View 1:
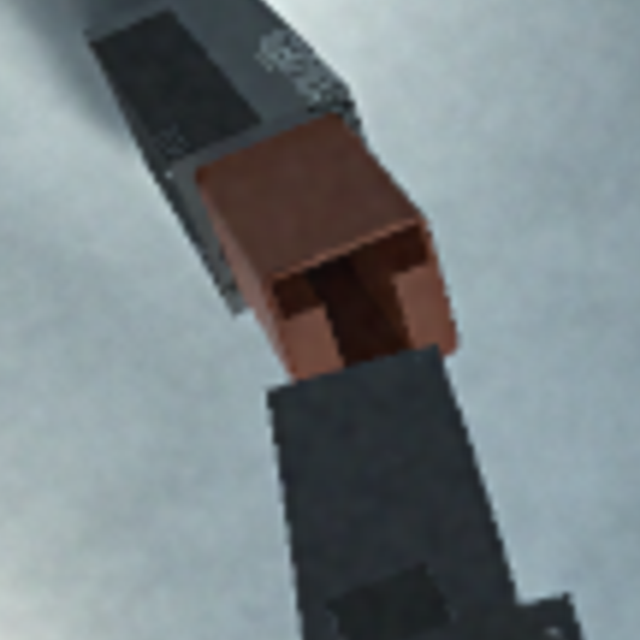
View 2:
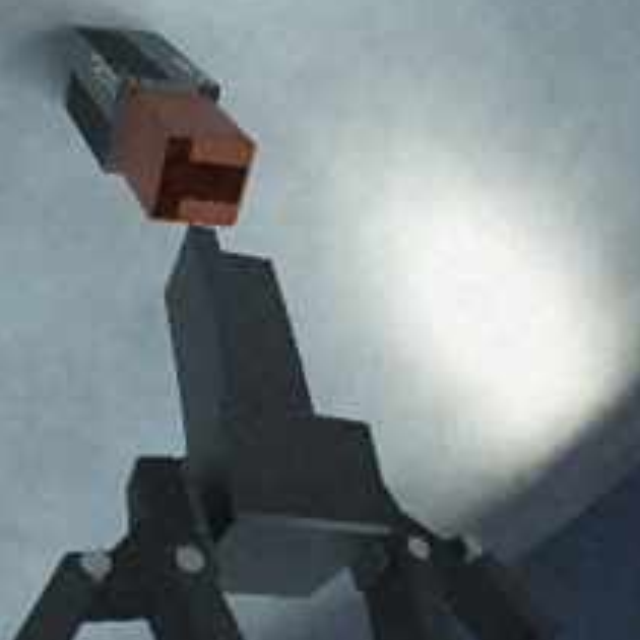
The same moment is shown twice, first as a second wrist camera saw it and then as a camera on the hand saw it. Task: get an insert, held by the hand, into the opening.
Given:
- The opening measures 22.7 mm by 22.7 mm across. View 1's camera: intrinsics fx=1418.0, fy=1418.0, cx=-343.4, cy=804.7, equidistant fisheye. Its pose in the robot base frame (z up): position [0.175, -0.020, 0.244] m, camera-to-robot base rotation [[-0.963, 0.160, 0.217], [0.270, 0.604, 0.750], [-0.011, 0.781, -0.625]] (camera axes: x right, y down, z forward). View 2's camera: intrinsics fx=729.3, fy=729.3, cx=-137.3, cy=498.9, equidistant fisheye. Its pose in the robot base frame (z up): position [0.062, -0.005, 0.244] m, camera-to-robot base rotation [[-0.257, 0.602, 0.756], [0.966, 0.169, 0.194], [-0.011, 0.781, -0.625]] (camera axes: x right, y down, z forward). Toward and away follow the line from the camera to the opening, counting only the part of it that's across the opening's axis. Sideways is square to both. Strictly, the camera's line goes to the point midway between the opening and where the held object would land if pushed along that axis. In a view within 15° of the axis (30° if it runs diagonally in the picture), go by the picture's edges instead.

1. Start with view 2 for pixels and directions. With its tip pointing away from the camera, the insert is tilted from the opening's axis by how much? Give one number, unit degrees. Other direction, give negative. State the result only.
-3
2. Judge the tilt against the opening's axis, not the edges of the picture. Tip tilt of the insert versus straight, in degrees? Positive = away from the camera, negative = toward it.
-3°
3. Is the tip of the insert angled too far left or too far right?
Too far right
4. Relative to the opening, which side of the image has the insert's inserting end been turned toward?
Right
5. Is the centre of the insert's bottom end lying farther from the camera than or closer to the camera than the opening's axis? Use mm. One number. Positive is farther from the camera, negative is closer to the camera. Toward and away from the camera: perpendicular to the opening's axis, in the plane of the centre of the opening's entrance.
+4
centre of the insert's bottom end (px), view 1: (372, 438)
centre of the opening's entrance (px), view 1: (365, 316)
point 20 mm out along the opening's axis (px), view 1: (421, 403)
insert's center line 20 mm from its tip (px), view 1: (397, 542)
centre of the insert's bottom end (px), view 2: (220, 267)
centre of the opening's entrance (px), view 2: (202, 181)
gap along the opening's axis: 26 mm
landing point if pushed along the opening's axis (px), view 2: (184, 210)
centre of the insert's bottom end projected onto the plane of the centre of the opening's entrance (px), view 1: (304, 322)
